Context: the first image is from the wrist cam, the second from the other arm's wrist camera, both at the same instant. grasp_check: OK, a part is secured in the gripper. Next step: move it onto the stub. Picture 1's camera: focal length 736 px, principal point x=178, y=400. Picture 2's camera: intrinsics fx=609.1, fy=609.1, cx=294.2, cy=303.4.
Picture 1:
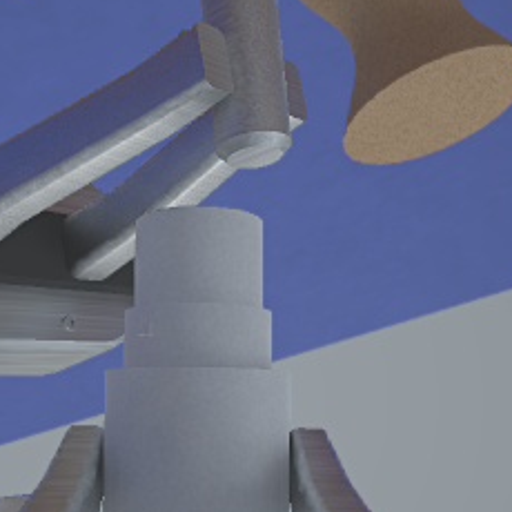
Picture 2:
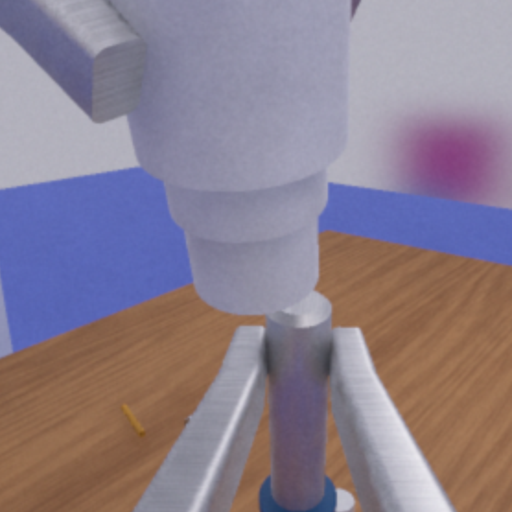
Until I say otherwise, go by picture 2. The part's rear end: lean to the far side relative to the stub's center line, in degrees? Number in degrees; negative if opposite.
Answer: -6
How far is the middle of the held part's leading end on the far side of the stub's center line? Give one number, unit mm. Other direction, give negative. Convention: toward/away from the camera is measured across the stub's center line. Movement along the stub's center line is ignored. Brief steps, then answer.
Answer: Picture 2: leading end at x=256, y=275, stub at x=298, y=300
Picture 1: leading end at x=199, y=222, stub at x=254, y=157
Let g be the gap along the axis, d the offset away from picture 2's camera, and s the offset to the right in picture 2
s ≈ -8.9 mm
In picture 2 it looks 5.2 mm out along the axis: 0.83 g + 0.55 d + 0.02 s = 5.2
In picture 1 it looks 10.7 mm out along the axis: 0.93 g - 0.24 d + 0.27 s = 10.7
Solving: g = 12.0 mm, d = -8.3 mm
Final answer: -8.3
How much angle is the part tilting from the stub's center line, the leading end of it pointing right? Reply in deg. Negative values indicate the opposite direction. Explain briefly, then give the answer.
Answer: Leading end at x=256, y=275
50 mm back along its center line: x=229, y=12
If it were straight, that would be at x=245, y=4
The difference has a component of 14.9 px left
At about 6.48 px/mm, that's 14.9 / 6.48 = 2.3 mm
Its rear end leans asin(2.3 / 50) = 3° that way, so its leading end points right
Final answer: +3
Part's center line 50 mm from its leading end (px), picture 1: x=196, y=474
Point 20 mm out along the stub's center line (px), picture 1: x=264, y=255
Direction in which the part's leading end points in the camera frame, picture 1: [0.01, -1.00, 0.01]
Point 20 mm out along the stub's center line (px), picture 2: x=299, y=220
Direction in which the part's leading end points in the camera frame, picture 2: [0.04, 0.76, 0.64]
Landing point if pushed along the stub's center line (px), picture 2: x=258, y=322
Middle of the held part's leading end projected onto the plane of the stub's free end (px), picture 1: x=193, y=164
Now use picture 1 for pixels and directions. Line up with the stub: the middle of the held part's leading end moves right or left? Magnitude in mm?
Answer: Right, 12.2 mm
